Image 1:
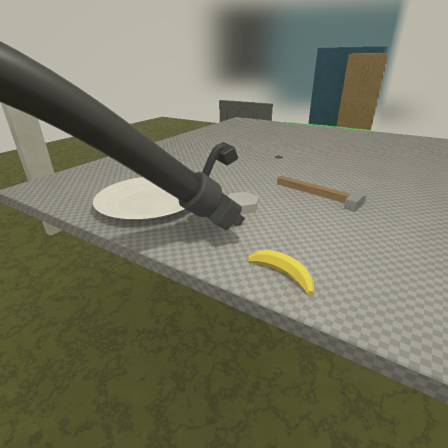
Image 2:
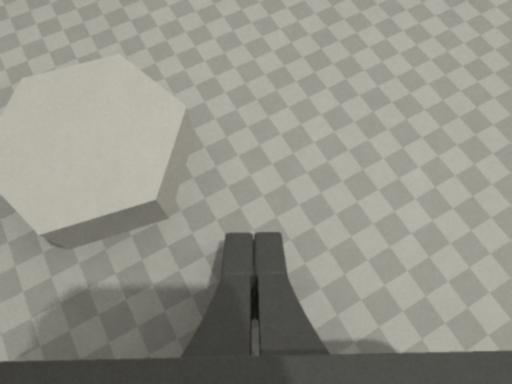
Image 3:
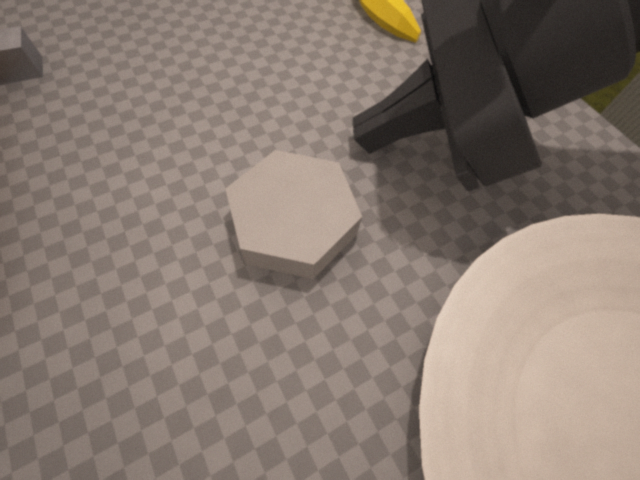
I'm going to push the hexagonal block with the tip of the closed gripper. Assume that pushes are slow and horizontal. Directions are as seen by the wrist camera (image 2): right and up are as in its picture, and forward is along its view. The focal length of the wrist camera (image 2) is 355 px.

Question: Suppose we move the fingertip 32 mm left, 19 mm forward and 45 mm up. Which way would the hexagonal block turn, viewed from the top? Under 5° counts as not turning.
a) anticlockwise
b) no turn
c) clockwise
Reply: a

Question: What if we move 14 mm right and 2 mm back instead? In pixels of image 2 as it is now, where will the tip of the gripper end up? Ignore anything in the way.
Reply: (294, 255)

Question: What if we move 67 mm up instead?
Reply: (253, 62)
